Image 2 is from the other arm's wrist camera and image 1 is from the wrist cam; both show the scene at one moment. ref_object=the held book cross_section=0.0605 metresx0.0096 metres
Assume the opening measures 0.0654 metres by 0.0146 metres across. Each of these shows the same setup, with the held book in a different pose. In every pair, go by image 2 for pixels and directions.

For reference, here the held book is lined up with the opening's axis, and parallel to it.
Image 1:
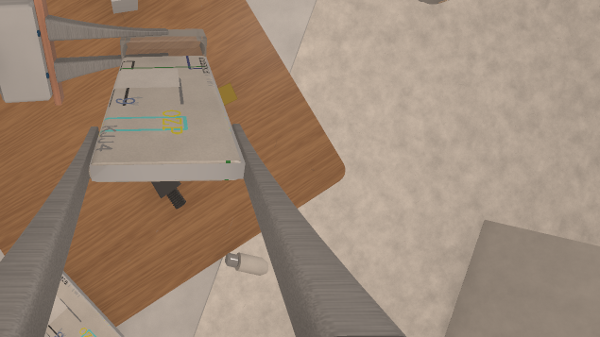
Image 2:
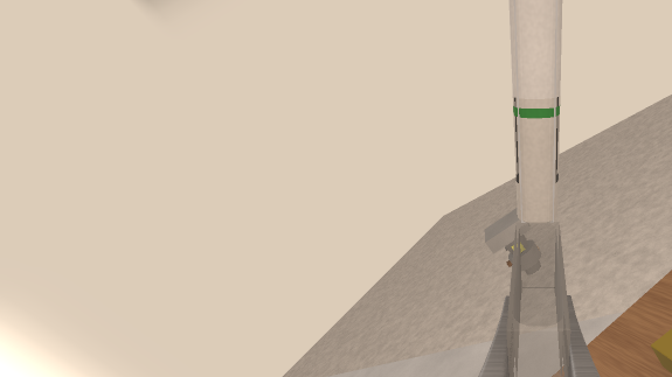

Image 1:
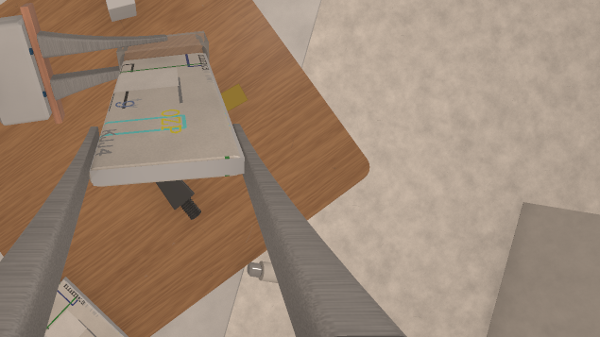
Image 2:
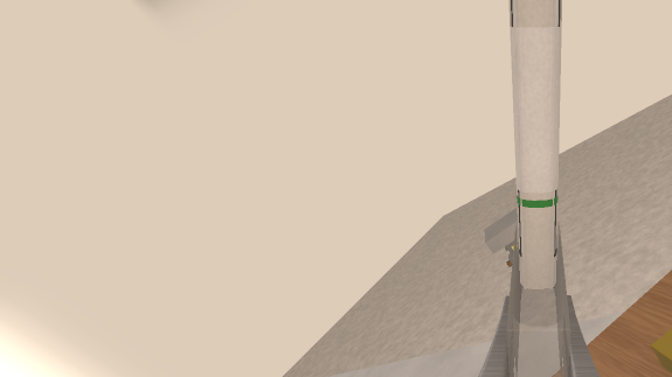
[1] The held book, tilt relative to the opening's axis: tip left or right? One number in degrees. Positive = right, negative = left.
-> 0
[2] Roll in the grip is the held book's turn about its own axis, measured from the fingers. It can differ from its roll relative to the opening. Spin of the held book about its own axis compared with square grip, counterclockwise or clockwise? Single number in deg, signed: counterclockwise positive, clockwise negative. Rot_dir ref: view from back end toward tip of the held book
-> +5
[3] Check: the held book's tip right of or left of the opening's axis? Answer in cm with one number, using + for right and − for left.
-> 0.0
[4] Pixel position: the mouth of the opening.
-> (537, 264)
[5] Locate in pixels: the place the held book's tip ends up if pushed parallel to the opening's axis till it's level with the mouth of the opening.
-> (538, 264)

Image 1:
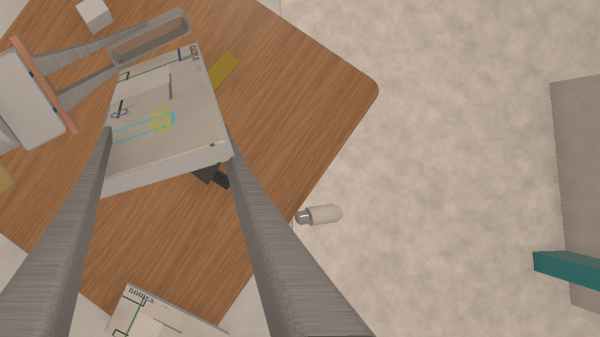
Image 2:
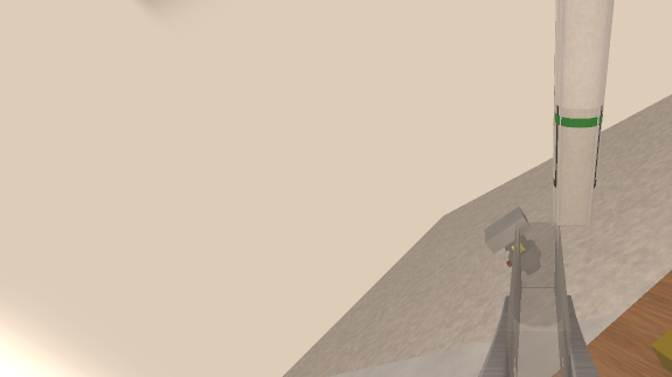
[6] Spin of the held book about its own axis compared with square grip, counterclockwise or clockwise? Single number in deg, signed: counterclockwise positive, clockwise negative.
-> +20
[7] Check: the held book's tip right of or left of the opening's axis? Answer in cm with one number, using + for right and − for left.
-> +0.9
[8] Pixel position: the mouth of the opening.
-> (537, 264)
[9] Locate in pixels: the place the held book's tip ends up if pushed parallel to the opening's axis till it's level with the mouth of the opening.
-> (566, 265)

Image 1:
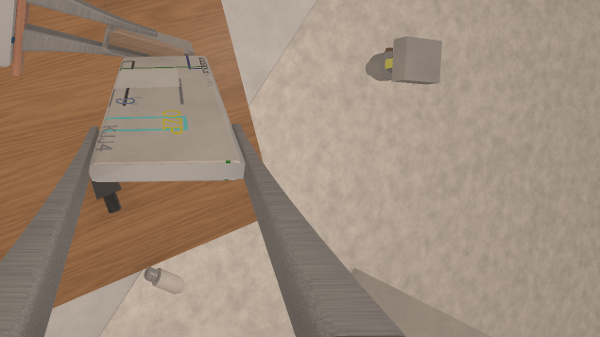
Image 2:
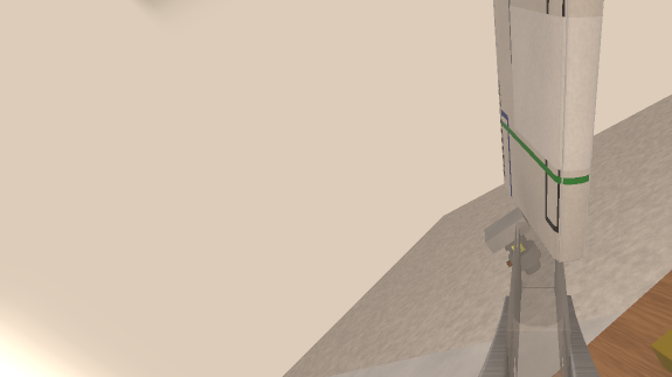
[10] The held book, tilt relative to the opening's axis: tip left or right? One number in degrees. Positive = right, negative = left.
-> 0
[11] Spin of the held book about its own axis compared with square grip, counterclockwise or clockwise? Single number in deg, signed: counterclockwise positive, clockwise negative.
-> 0
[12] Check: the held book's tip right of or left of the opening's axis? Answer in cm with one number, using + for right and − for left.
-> 0.0
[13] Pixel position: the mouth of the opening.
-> (537, 264)
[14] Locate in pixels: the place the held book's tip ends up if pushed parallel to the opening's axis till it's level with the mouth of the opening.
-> (539, 248)

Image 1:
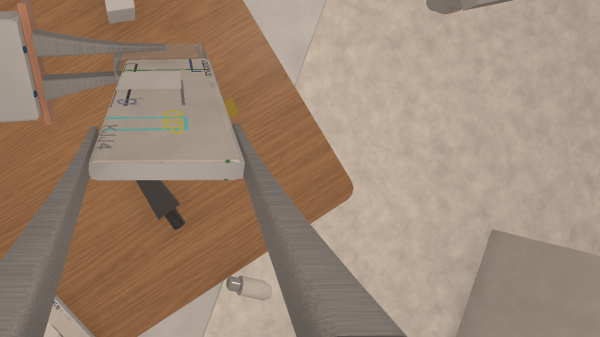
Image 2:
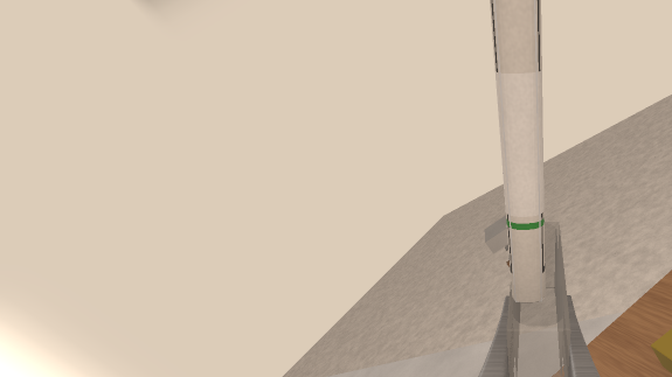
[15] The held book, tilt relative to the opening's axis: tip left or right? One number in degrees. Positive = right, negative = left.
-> +1
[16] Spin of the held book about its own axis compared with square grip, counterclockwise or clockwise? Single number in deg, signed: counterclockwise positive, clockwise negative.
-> 0
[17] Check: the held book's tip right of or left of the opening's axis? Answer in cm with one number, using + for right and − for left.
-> -0.3
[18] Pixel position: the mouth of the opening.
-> (537, 264)
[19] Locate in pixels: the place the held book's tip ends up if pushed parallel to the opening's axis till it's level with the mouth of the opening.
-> (529, 257)

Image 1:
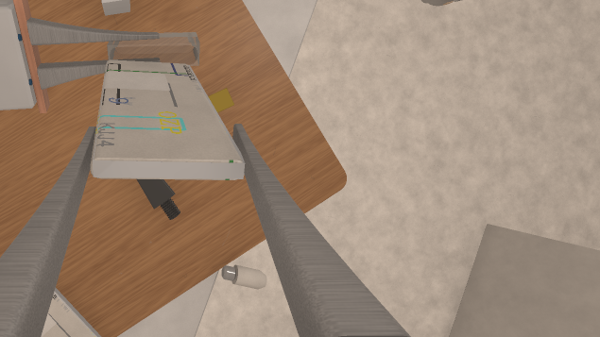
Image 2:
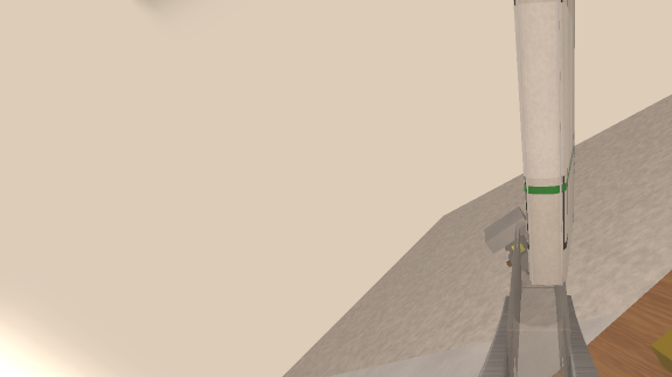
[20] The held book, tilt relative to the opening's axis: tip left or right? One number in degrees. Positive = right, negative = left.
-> +2
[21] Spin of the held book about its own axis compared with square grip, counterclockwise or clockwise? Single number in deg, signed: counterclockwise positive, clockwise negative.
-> -6
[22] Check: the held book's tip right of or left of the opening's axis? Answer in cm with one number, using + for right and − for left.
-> +0.6
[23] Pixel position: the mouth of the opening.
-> (537, 264)
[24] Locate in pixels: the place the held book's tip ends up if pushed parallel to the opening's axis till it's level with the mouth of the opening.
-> (554, 271)
